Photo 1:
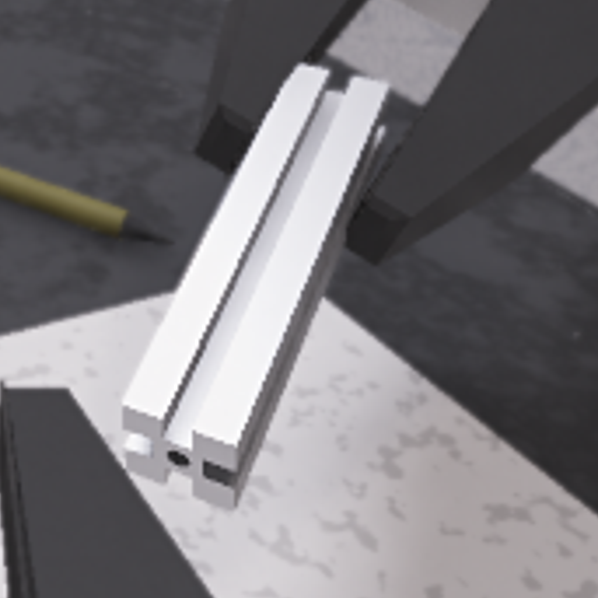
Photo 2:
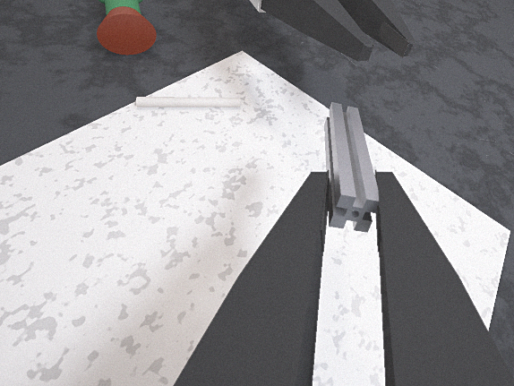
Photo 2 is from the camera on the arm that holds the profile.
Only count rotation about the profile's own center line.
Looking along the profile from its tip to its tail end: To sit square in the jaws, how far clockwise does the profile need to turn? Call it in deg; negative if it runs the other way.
18
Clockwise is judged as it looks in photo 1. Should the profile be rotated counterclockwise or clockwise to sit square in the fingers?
clockwise
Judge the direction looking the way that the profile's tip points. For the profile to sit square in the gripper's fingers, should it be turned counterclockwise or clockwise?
counterclockwise
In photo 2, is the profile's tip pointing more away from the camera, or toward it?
away
